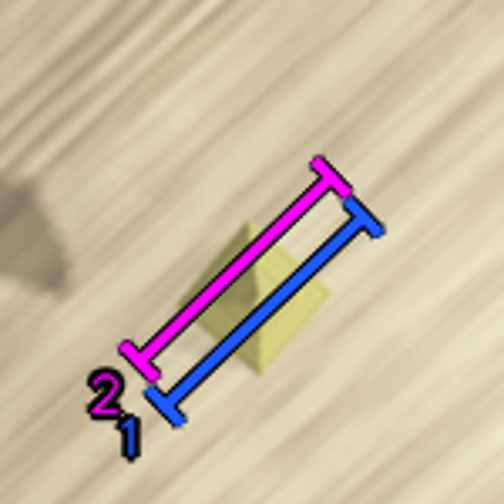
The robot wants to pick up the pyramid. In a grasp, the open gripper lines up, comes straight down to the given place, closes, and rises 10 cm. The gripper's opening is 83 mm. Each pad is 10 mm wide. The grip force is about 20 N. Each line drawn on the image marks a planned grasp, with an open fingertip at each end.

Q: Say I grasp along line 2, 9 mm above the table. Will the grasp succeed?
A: No
